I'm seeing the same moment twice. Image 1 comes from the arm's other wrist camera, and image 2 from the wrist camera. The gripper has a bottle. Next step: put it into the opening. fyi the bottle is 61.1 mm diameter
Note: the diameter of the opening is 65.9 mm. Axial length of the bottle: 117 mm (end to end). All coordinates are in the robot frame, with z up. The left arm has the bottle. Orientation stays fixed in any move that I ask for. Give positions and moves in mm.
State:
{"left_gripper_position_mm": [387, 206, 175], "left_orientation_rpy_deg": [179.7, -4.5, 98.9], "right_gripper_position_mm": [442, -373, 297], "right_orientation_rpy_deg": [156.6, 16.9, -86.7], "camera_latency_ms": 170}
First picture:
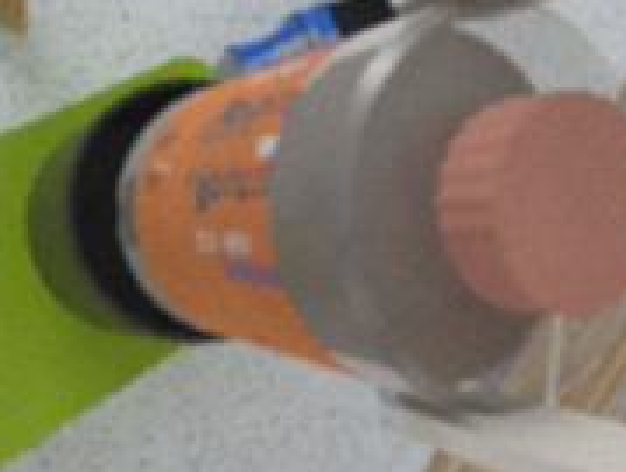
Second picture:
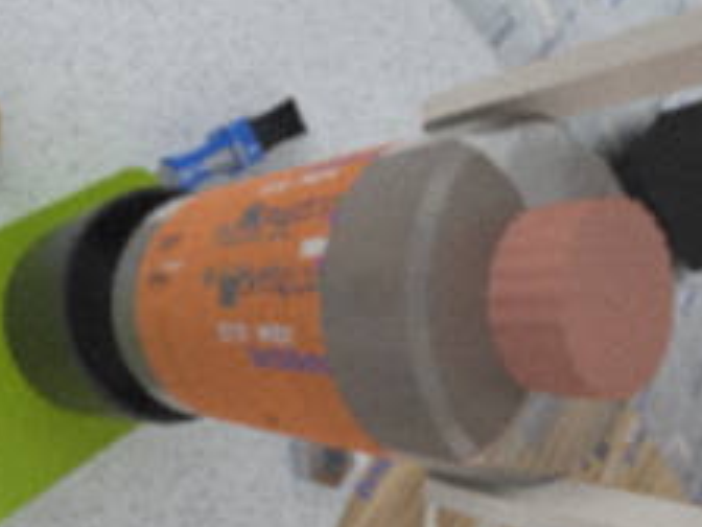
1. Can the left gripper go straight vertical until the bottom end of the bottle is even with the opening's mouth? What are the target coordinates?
[387, 206, 162]
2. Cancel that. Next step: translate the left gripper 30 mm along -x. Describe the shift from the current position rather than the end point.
[-30, 0, 0]
